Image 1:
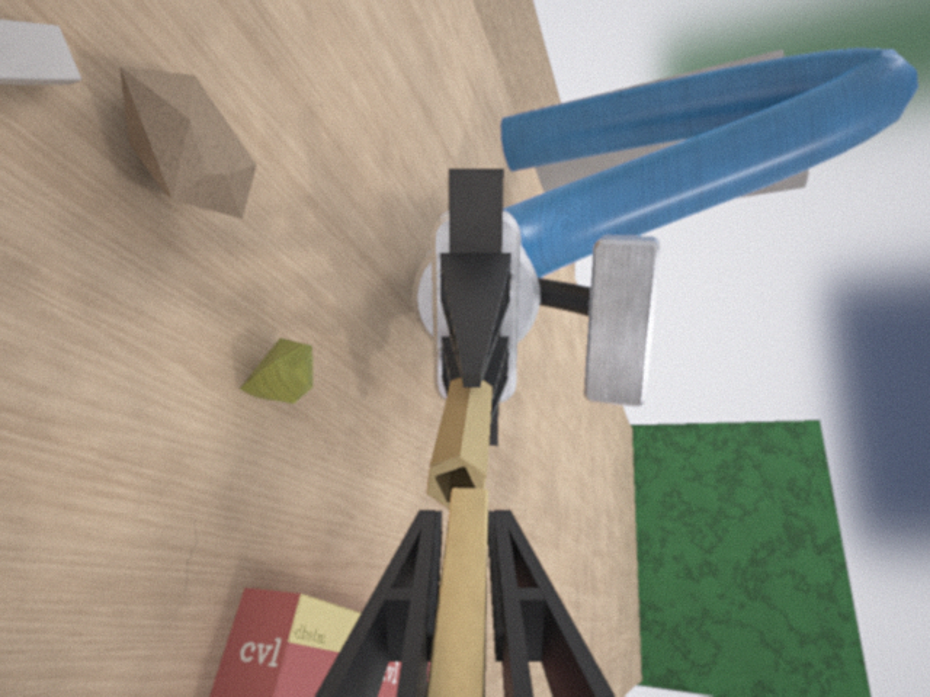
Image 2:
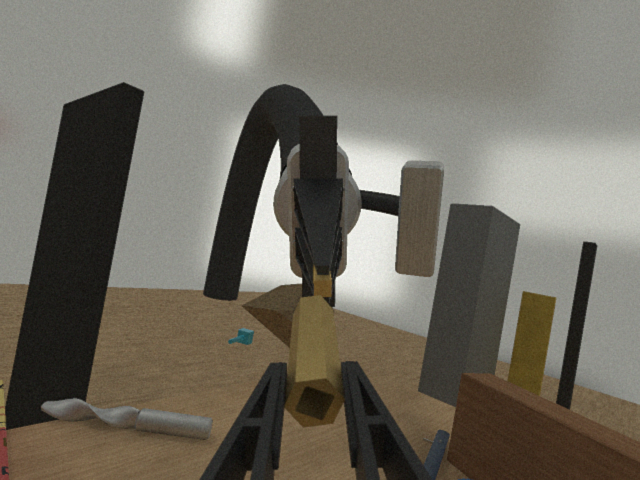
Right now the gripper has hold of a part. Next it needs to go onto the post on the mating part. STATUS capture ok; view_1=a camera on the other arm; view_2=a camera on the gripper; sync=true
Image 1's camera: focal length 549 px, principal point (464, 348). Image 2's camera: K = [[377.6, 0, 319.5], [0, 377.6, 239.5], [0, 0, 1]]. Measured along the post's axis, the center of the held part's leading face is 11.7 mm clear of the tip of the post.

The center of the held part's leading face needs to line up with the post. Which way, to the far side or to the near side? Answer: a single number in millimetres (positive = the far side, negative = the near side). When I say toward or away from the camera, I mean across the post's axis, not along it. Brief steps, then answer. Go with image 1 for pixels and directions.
Image 1: leading end at (456, 484), post at (469, 504)
Image 2: leading end at (313, 312), post at (322, 288)
Let g be the gap along the axis, d the offset away from image 1's camera, and s the offset to the right in image 1
s ≈ -2.9 mm
In image 1 it looks 3.5 mm out along the axis: 0.56 g - 0.83 d - 0.02 s = 3.5
In image 2 it looks -3.8 mm across the axis (right is positive): -1.0 d - 0.01 s = -3.8
Solving: g = 11.8 mm, d = 3.8 mm
=> -3.8
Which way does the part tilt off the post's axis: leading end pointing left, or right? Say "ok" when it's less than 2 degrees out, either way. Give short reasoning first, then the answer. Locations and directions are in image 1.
Leading end at (456, 484)
30 mm back along its center line: (466, 418)
If it were straight, that would be at (463, 418)
The difference has a component of 2.5 px right
At about 4.0 px/mm, that's 2.5 / 4.0 = 0.6 mm
Its tail end leans asin(0.6 / 30) = 1° that way, so its leading end points left
=> ok
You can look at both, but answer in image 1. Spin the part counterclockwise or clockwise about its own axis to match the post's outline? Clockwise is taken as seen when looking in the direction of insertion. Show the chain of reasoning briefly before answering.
Across its leading end, its midline runs from (427, 494) to (485, 475)
Matched to the post, that would run from (425, 483) to (487, 486)
So it's rolled about 23° clockwise
=> Counterclockwise
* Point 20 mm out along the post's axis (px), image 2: (324, 314)
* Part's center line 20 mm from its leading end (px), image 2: (313, 343)
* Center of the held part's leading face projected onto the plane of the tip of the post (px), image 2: (312, 297)
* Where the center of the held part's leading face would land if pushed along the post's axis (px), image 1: (452, 521)
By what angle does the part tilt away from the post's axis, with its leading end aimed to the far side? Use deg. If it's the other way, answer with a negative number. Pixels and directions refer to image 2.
1
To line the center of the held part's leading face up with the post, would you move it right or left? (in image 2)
Right
